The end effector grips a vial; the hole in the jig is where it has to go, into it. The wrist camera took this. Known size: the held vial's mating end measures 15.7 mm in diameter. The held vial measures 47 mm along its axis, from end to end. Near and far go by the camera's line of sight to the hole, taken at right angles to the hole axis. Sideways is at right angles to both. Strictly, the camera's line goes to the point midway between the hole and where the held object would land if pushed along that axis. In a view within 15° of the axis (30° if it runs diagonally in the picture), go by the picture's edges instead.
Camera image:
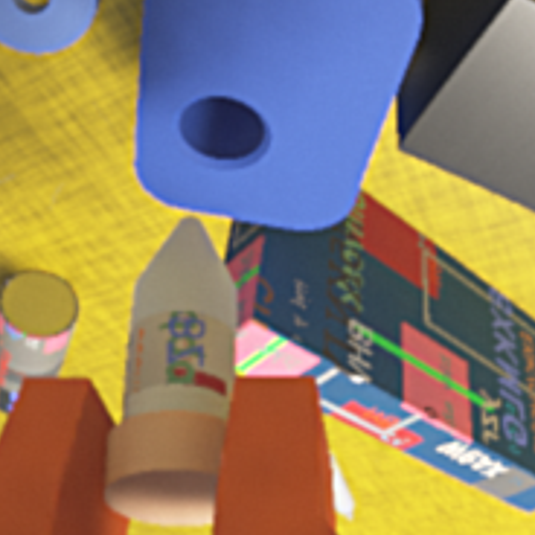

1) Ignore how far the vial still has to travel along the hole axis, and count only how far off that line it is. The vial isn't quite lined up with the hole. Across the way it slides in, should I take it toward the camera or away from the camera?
away
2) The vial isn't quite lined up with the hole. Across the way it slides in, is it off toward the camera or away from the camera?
toward
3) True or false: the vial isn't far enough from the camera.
True
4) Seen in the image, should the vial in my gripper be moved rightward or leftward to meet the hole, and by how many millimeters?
Rightward, 1.4 mm
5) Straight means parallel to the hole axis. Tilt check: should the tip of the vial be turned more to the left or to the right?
right
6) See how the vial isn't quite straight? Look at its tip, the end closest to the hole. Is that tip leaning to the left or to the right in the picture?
Left
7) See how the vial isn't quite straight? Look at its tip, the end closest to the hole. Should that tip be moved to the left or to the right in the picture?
Right
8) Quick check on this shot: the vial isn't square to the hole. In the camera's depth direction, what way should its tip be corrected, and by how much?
Toward the camera, 3°
